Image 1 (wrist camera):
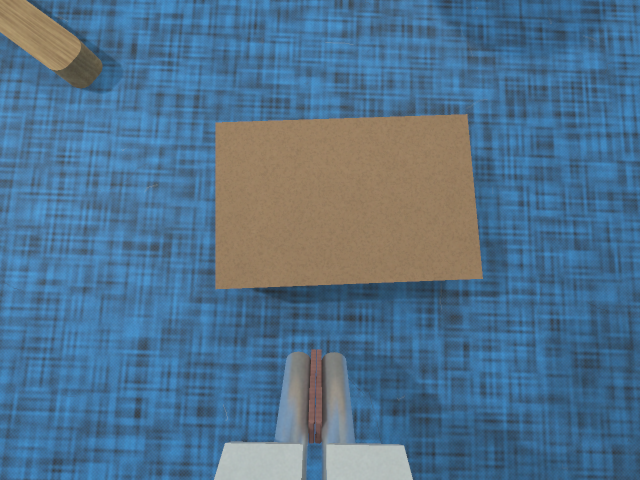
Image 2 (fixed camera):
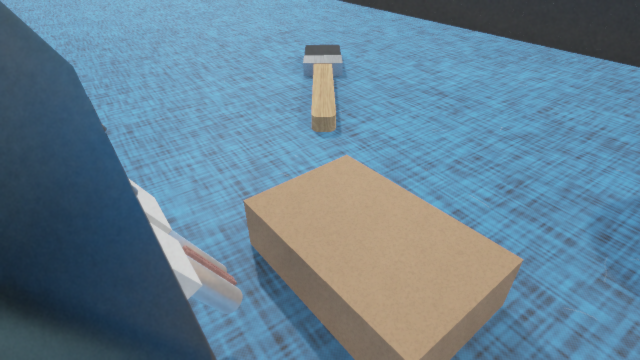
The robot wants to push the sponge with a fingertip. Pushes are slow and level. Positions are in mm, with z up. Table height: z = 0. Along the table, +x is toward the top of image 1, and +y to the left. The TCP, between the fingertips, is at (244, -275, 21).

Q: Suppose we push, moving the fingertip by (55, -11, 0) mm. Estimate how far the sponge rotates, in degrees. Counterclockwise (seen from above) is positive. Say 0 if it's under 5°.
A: 0

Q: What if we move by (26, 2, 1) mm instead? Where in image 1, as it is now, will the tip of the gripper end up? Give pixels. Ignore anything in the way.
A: (310, 284)

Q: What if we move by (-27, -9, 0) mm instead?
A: (341, 437)

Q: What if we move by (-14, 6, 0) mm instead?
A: (300, 397)
